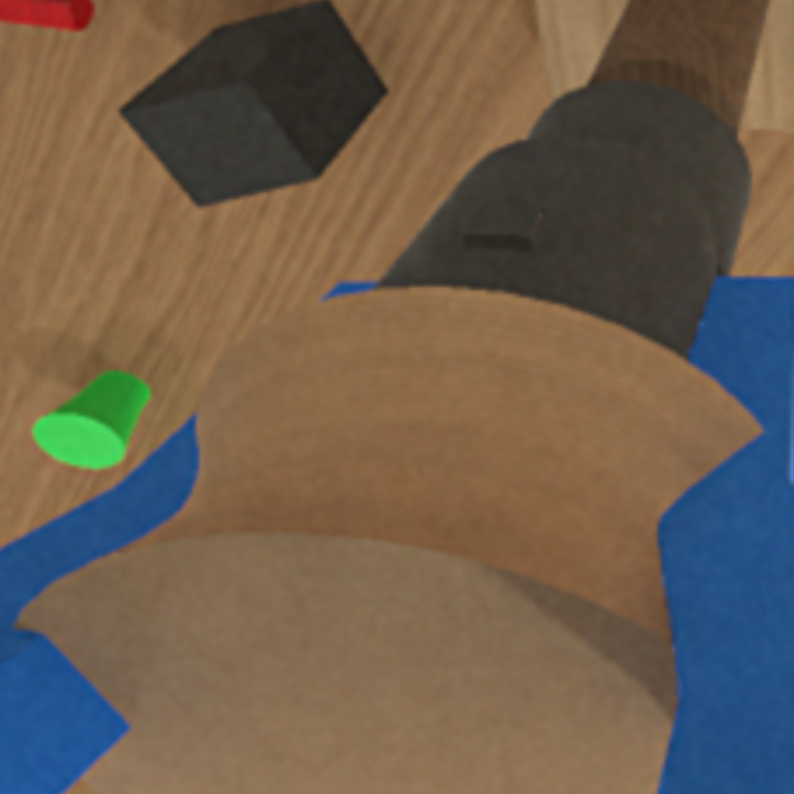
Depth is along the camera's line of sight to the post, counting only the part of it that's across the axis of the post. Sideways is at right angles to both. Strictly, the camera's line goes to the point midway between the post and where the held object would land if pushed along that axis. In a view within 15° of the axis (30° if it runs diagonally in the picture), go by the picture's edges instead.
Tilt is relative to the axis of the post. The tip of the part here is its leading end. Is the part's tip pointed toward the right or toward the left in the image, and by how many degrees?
Toward the right, 1.9°
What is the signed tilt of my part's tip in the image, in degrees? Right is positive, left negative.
1.9°
